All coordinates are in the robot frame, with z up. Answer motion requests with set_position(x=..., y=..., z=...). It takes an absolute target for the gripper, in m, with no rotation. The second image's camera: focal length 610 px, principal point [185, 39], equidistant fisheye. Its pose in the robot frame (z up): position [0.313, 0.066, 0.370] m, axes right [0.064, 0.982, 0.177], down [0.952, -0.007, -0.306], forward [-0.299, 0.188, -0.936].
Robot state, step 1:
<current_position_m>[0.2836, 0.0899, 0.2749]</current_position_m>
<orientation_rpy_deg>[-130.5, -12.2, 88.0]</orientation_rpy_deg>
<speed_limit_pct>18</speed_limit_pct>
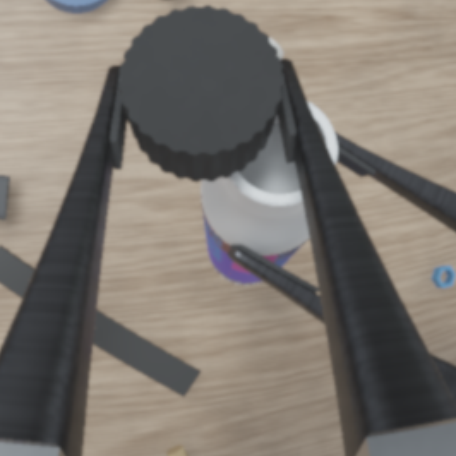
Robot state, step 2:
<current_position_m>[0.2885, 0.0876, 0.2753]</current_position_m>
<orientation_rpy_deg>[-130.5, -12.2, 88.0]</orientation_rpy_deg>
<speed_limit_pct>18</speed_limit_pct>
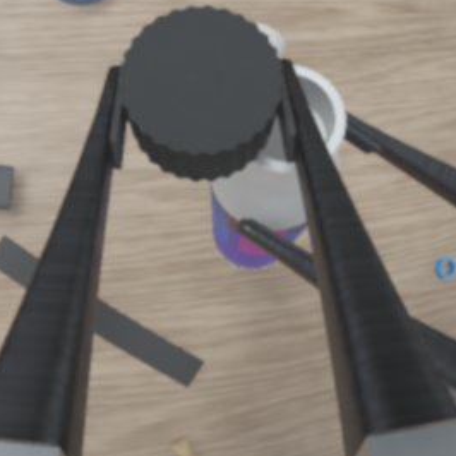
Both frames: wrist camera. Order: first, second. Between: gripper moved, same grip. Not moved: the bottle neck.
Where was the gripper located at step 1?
[0.2836, 0.0899, 0.2749]
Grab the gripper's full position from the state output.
[0.2885, 0.0876, 0.2753]
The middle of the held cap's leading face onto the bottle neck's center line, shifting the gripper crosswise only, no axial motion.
set_position(x=0.2902, y=0.1013, z=0.2787)
